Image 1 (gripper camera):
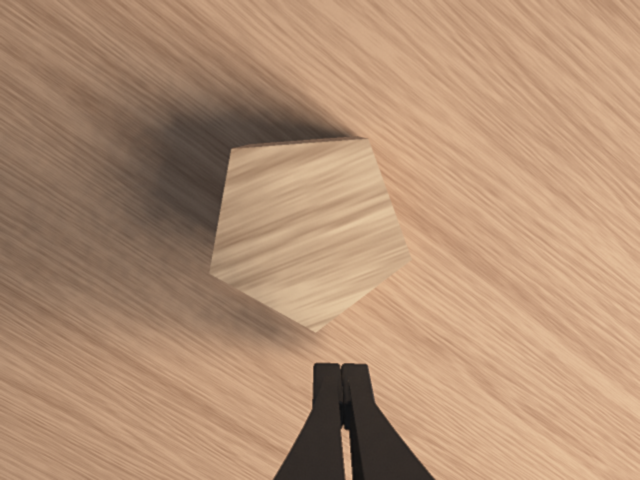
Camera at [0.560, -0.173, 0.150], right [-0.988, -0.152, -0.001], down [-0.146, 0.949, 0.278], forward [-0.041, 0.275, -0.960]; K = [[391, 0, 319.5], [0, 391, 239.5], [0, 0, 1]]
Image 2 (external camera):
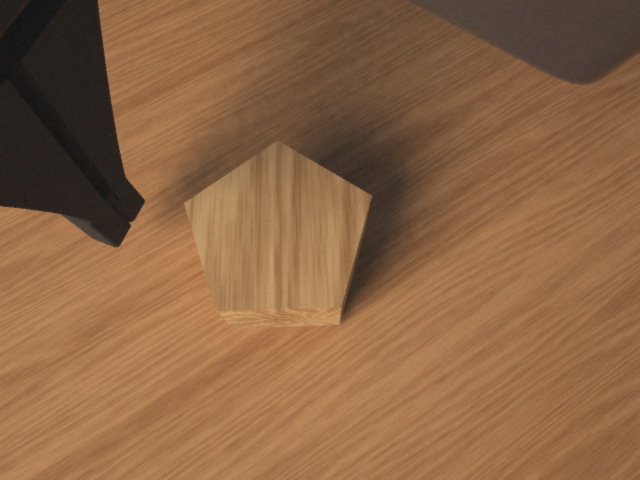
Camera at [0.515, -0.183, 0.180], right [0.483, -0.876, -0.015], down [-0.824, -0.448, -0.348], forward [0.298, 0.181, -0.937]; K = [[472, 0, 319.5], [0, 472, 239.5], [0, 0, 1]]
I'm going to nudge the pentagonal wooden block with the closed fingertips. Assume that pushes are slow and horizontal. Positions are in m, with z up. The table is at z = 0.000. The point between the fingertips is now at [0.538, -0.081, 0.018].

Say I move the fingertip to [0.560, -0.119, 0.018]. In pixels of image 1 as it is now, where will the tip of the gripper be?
[298, 278]

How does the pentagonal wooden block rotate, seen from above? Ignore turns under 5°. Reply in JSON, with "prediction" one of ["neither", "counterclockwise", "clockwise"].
{"prediction": "clockwise"}
